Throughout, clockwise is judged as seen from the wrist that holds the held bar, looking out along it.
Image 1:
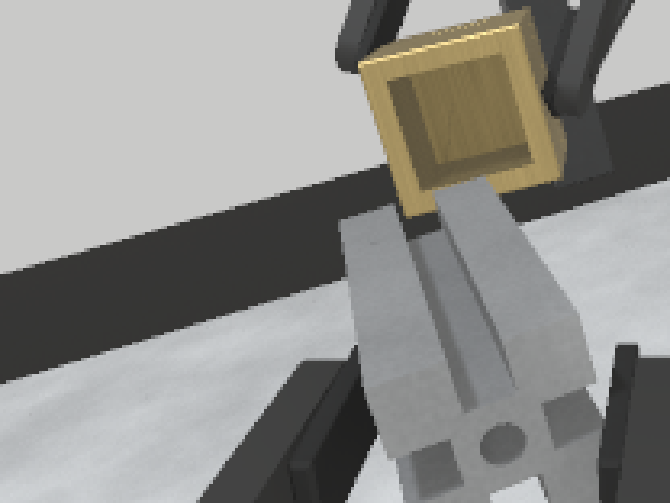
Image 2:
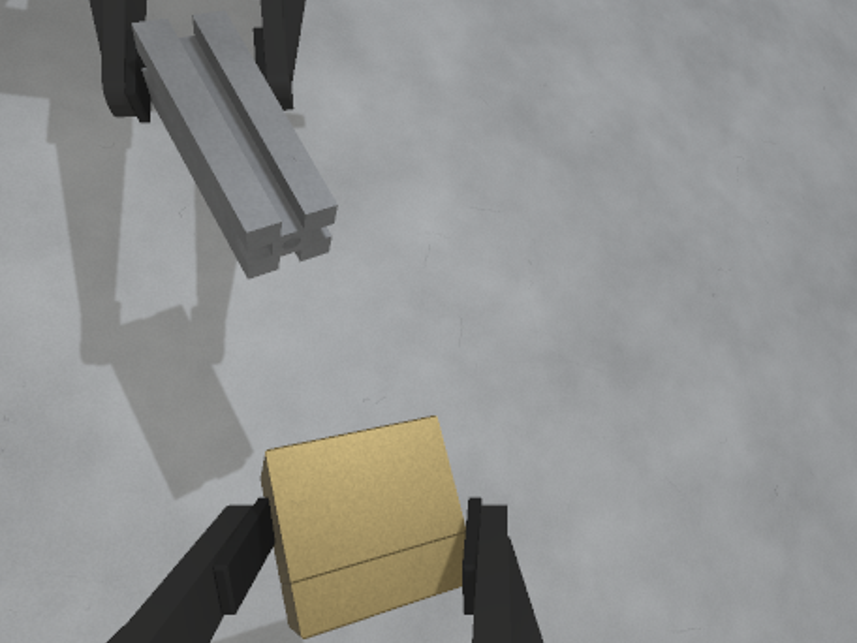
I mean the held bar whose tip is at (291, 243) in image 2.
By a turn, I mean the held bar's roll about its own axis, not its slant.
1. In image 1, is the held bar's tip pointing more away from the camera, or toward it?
away
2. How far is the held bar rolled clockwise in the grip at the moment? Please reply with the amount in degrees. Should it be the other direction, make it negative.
-12
